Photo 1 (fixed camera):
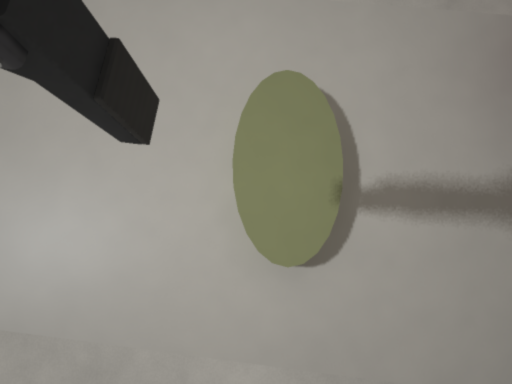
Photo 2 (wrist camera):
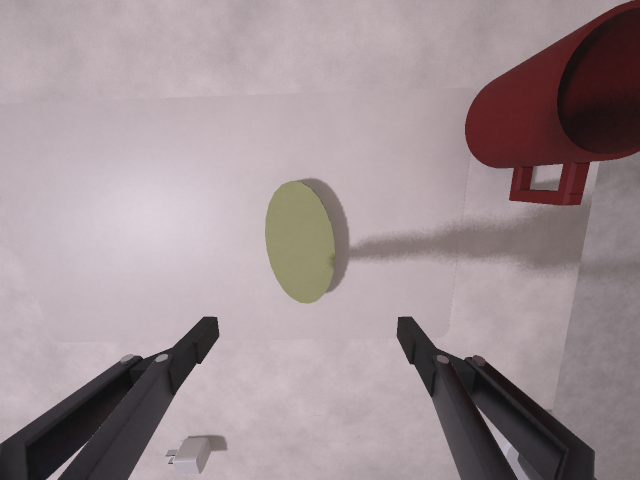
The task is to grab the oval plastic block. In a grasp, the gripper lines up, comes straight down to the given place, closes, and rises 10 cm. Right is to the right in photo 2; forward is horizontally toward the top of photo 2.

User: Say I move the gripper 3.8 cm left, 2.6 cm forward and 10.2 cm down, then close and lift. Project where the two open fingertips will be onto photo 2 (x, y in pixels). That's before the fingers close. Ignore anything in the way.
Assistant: (223, 240) and (328, 240)

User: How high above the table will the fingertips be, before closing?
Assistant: 0.5 cm

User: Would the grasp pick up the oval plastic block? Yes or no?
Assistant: No
